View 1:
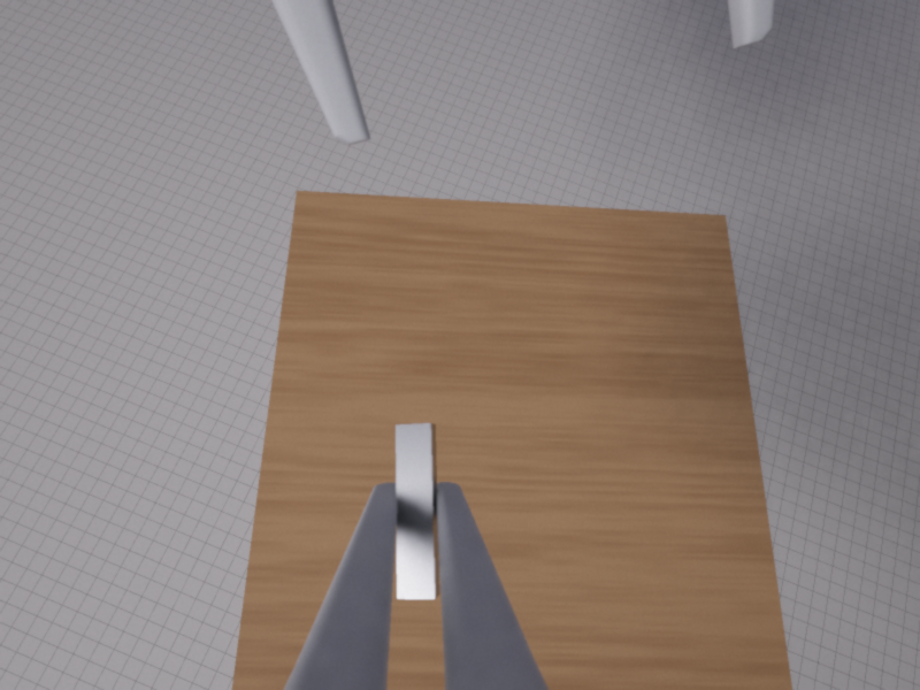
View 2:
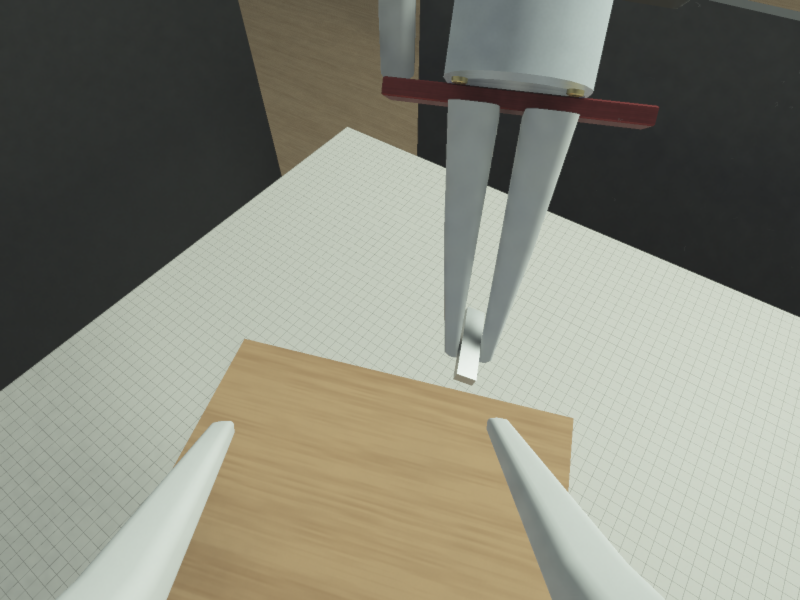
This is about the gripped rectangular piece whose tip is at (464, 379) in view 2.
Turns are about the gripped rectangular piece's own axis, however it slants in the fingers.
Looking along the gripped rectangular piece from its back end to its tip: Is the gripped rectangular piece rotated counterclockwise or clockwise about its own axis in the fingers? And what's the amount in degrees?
16° counterclockwise
